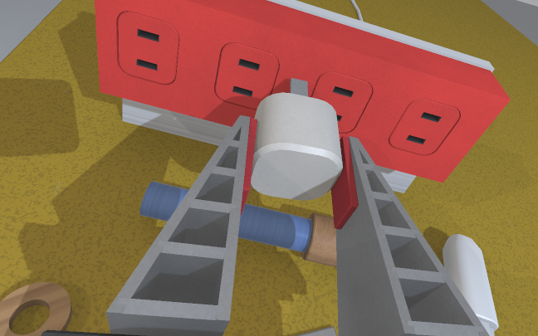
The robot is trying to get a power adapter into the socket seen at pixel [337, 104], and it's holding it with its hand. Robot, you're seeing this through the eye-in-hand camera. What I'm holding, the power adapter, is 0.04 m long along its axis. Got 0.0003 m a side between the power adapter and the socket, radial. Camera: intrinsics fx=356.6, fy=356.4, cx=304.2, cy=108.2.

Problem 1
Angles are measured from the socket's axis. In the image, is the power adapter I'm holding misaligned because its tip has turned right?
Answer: No
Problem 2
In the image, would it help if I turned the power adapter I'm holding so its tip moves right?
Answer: Yes
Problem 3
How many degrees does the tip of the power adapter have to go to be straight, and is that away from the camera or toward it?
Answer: 6°, away from the camera
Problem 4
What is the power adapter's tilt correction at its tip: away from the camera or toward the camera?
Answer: The tip needs 6° away from the camera.
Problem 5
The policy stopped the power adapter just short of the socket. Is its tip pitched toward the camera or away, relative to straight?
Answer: Its tip is pitched toward the camera.
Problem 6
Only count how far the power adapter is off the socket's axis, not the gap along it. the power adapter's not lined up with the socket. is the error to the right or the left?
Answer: to the left
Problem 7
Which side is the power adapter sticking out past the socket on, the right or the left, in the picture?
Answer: left
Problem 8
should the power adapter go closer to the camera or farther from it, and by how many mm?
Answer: farther from the camera, 5.0 mm
